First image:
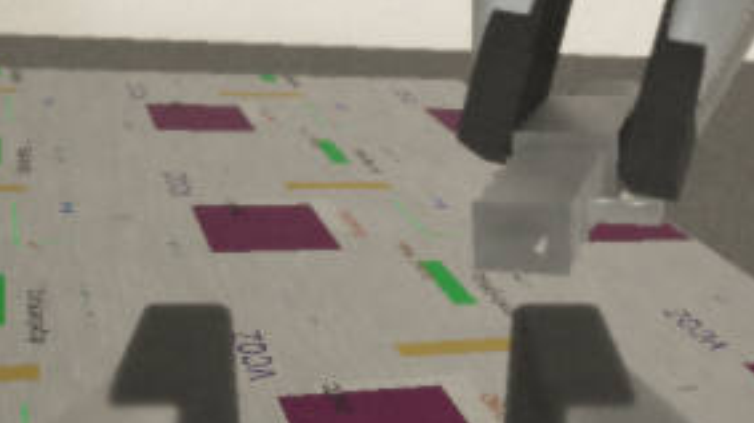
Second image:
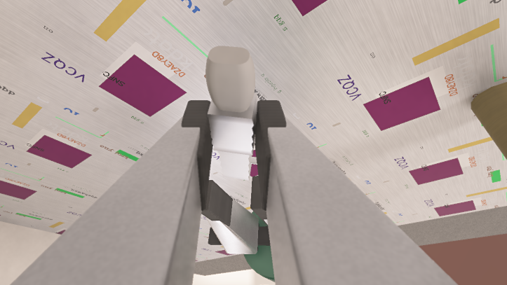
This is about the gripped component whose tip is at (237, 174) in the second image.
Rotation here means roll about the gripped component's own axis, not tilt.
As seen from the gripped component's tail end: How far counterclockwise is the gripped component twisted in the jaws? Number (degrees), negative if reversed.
-10
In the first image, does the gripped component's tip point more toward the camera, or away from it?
Toward
